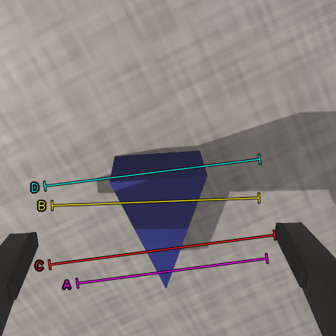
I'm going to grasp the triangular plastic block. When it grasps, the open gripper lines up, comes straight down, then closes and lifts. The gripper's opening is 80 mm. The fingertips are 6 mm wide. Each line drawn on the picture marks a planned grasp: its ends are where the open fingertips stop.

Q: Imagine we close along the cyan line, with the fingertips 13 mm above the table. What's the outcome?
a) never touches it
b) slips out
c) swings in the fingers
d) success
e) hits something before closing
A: d
